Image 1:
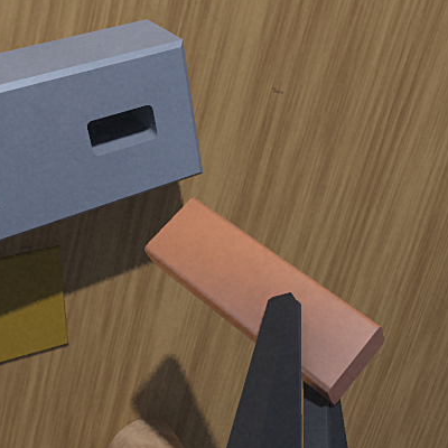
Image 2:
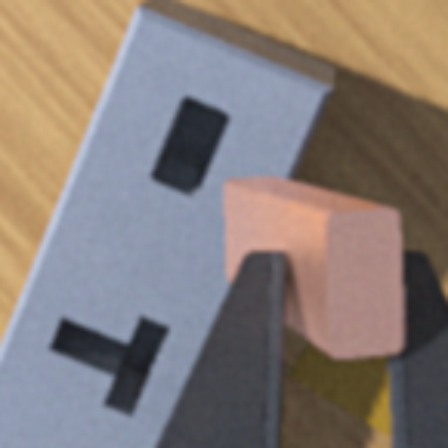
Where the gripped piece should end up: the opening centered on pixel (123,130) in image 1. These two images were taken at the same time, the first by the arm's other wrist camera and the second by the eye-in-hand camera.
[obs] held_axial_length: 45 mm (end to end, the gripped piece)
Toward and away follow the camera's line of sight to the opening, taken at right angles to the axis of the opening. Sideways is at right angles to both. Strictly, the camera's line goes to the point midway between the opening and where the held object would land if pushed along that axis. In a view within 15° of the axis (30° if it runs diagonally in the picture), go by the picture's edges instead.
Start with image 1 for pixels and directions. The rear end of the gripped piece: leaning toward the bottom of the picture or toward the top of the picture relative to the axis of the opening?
Down
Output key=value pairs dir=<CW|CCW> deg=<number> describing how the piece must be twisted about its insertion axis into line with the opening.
dir=CW deg=23
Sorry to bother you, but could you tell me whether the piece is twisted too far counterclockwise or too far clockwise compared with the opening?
Counterclockwise
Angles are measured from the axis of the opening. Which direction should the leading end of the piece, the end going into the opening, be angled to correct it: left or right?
right
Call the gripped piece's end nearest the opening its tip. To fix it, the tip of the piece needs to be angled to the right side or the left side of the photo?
It needs to be angled to the right side.
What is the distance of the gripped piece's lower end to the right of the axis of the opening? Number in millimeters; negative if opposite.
0
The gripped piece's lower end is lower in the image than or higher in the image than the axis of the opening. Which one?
Lower
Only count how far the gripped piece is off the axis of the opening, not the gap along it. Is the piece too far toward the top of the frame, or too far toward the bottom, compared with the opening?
Too far toward the bottom
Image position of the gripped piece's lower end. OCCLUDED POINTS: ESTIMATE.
(175, 231)
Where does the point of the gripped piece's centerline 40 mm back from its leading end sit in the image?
(336, 350)
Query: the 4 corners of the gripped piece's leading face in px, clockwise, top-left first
(193, 195), (205, 215), (157, 266), (142, 248)
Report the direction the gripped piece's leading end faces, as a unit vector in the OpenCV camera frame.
[-0.75, -0.48, 0.46]
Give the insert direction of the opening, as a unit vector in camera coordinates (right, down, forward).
[-0.53, -0.41, 0.74]
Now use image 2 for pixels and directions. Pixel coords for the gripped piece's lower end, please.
(253, 230)
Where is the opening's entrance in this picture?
(189, 147)
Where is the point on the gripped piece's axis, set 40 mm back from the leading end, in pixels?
(350, 275)
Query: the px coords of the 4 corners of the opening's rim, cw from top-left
(183, 93), (232, 114), (196, 199), (147, 179)
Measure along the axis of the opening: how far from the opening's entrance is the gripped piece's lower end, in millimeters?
24 mm
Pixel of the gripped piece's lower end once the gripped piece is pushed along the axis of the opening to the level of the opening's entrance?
(265, 184)
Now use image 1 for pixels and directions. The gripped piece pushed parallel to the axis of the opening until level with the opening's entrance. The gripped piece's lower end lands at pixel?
(131, 184)
